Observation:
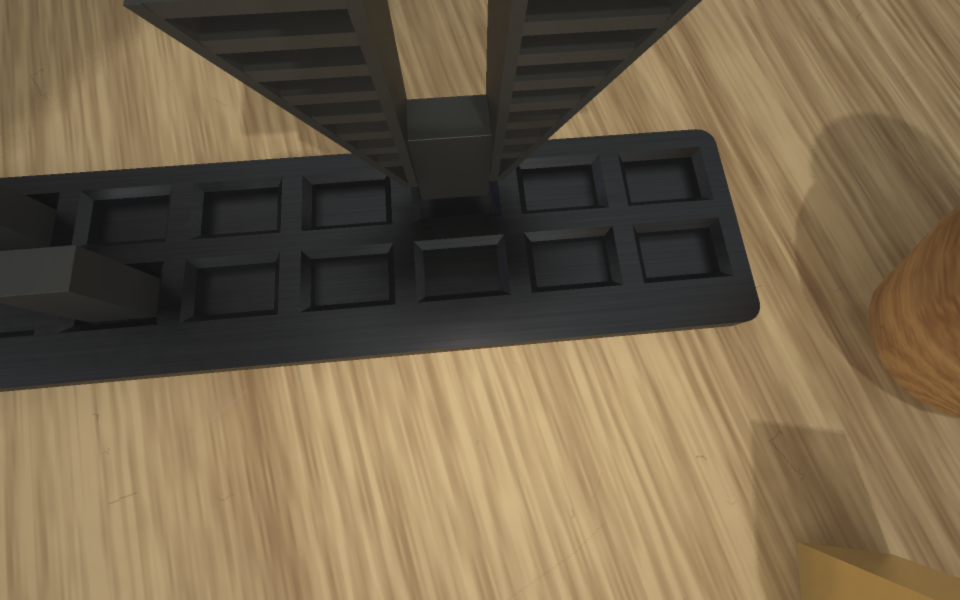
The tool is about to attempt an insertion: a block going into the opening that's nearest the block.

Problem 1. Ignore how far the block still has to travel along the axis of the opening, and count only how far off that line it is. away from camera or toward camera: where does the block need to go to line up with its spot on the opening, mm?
toward camera, 1.1 mm
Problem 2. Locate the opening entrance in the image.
(455, 191)
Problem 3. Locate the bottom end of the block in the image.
(453, 180)
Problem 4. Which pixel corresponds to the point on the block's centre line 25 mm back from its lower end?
(448, 117)
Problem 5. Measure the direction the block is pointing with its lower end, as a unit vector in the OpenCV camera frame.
[-0.02, 0.25, 0.97]
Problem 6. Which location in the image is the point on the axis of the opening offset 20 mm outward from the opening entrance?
(451, 147)
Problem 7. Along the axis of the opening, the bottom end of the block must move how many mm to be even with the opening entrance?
3.8 mm
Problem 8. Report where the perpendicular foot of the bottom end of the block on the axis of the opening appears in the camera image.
(454, 184)
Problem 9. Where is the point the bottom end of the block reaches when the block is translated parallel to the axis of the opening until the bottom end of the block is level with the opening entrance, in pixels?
(454, 187)
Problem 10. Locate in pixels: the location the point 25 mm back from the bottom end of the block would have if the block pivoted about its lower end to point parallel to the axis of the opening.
(448, 117)
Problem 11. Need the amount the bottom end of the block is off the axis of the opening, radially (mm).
1.1 mm
